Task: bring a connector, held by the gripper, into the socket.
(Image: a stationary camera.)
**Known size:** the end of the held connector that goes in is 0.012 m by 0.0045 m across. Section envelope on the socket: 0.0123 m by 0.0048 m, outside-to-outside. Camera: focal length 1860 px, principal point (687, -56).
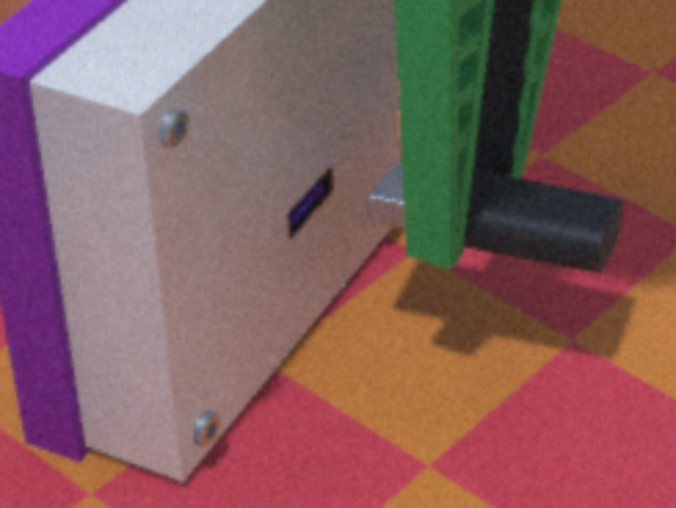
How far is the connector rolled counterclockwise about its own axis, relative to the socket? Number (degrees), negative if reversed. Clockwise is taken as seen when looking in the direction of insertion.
-11
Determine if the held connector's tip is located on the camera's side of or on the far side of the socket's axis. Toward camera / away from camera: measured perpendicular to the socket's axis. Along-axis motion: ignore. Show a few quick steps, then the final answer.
Tip at (381, 190), socket at (310, 202)
Gap along the axis ≈ 7.7 mm
Pushed straight in, it lands at (337, 177)
Its miss has a component of 17.2 px away from the camera
Scale that way ≈ 2.76 px/mm
Offset = 17.2 / 2.76 = 6.2 mm
Final answer: far side
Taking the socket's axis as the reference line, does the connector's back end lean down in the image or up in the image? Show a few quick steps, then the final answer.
Tip at (381, 190)
30 mm back along its center line: (570, 227)
If it were straight, that would be at (560, 245)
The difference has a component of 19.7 px up in the image
At about 6.79 px/mm, that's 19.7 / 6.79 = 2.9 mm
Its back end leans asin(2.9 / 30) = 6° that way, so its tip points down in the image
Final answer: up
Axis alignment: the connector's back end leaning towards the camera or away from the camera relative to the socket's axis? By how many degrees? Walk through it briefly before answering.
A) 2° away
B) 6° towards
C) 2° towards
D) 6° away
Tip at (381, 190)
30 mm back along its center line: (570, 227)
If it were straight, that would be at (560, 245)
The difference has a component of 5.7 px away from the camera
At about 1.99 px/mm, that's 5.7 / 1.99 = 2.9 mm
Its back end leans asin(2.9 / 30) = 6° that way, so its tip points towards the camera
Final answer: D
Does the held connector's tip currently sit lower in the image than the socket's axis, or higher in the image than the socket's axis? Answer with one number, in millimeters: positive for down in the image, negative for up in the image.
-4.7
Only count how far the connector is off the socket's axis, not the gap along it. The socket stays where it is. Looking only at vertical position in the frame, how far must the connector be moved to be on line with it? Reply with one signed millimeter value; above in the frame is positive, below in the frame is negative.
-4.7 mm
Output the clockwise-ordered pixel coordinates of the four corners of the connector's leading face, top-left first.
(395, 160), (394, 185), (366, 221), (367, 195)
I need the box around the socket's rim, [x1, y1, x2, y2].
[288, 166, 332, 238]
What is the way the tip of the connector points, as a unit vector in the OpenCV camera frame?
[-0.97, -0.16, 0.17]
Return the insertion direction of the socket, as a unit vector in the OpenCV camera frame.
[-0.93, -0.23, 0.28]
